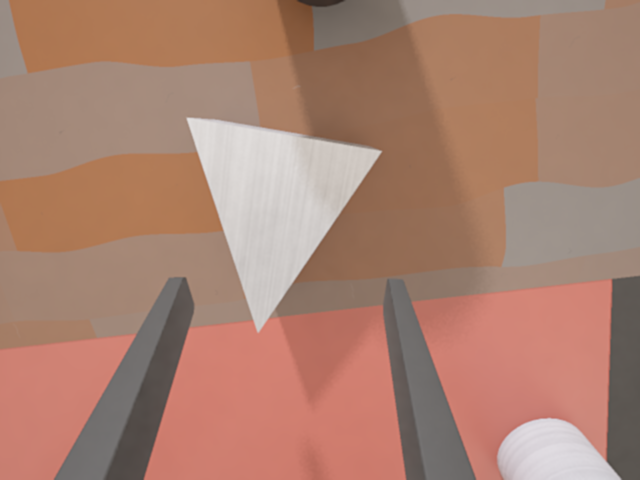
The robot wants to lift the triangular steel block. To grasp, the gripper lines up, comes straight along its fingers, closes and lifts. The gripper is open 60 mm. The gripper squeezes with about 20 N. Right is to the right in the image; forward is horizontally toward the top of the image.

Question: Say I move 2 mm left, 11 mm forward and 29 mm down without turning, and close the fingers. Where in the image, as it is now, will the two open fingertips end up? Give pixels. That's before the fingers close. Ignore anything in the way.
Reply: (207, 231) and (369, 233)

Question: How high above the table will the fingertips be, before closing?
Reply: 41 mm

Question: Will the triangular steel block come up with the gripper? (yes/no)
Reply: no
